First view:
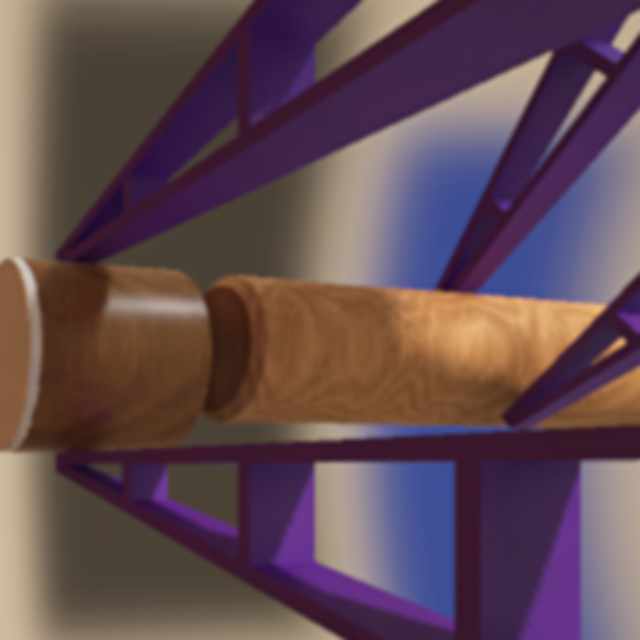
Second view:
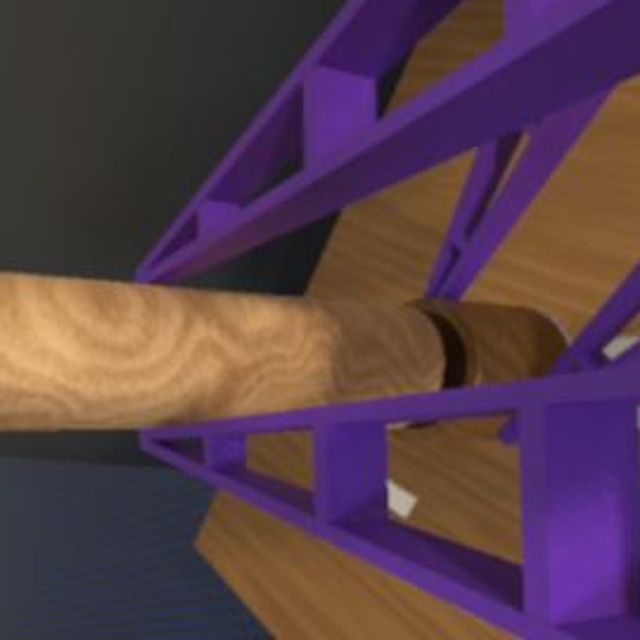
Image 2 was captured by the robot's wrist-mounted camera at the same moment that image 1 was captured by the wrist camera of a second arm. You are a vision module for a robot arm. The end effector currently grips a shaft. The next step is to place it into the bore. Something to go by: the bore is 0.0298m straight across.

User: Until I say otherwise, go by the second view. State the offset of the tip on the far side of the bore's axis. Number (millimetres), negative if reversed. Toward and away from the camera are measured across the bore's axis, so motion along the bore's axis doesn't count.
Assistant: -4.1

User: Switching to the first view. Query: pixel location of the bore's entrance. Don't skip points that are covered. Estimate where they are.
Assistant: (163,363)

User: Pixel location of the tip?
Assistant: (214,349)

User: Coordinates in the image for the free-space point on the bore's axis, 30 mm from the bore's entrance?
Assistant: (290,368)

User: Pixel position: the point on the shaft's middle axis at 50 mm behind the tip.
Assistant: (415,359)

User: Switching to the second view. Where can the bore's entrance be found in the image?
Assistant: (415,370)

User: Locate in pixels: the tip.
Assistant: (399,368)

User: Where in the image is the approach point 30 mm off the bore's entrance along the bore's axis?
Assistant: (321,366)

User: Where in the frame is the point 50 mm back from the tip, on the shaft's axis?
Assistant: (223,361)

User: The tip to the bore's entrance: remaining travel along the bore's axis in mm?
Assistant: 9.8 mm

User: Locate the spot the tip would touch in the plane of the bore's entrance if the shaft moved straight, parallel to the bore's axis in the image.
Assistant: (429,369)

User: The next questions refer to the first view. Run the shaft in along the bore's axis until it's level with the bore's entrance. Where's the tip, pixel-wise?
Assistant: (170,347)

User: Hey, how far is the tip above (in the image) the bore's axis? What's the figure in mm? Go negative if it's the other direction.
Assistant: +3.3

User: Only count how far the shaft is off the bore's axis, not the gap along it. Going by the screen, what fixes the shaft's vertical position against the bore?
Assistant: Bring it lower
